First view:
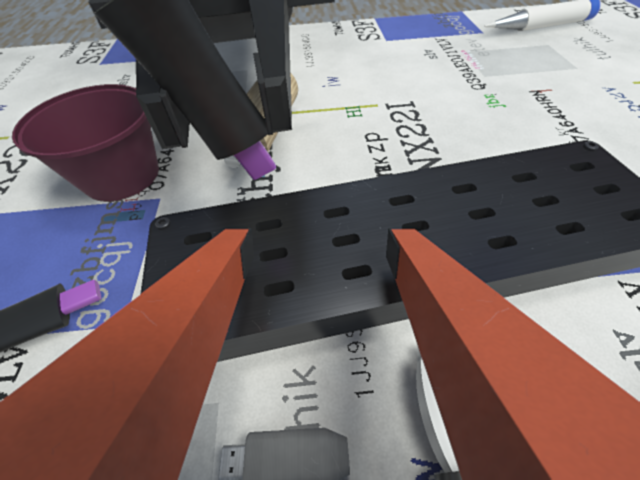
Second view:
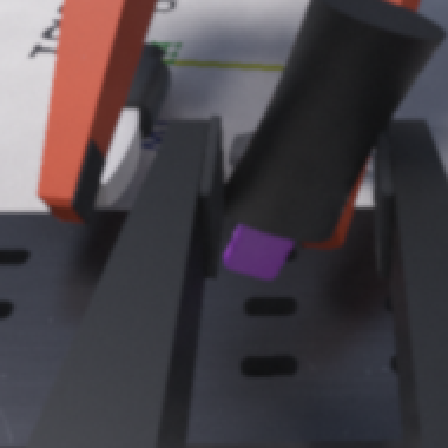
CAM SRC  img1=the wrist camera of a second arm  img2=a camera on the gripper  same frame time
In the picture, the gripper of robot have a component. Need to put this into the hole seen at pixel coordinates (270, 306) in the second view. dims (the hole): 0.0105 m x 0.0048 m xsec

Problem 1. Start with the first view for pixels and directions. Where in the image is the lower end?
(264, 172)

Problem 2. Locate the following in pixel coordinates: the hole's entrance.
(273, 254)

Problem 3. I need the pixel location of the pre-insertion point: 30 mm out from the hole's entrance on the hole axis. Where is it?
(258, 193)

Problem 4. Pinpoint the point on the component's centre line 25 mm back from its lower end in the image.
(217, 107)

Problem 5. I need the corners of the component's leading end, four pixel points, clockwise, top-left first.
(252, 175), (275, 163), (276, 169), (253, 181)

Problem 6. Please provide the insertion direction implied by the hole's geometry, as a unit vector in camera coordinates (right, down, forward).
[0.04, 0.62, 0.78]

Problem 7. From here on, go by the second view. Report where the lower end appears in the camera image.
(249, 267)

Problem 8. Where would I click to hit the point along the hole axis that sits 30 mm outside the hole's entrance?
(266, 182)

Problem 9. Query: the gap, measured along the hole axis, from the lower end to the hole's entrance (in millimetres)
24.8

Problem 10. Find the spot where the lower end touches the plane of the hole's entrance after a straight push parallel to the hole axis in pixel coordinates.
(254, 370)

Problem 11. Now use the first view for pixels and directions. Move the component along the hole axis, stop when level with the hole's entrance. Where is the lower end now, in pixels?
(275, 221)

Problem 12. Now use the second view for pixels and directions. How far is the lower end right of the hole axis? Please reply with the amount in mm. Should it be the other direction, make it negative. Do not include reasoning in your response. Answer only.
-3.4

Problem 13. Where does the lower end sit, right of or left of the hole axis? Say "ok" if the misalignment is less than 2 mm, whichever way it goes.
Left

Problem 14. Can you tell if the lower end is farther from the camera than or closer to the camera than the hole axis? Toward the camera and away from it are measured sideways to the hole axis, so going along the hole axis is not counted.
Closer

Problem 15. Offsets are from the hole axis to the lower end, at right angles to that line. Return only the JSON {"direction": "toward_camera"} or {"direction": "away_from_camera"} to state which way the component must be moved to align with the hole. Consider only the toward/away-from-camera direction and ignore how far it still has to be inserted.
{"direction": "away_from_camera"}

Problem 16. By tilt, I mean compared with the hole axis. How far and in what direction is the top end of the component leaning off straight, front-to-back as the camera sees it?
6.3° toward the camera

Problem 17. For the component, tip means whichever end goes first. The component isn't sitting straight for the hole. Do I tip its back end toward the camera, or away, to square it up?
Away

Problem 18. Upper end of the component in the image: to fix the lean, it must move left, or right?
left

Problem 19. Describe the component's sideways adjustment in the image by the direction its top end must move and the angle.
Left, 20.8°

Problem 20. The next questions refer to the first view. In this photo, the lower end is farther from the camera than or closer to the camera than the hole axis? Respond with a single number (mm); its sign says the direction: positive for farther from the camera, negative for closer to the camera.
15.3

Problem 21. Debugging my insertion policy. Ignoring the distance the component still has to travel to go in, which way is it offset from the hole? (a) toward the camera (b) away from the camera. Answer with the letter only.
b
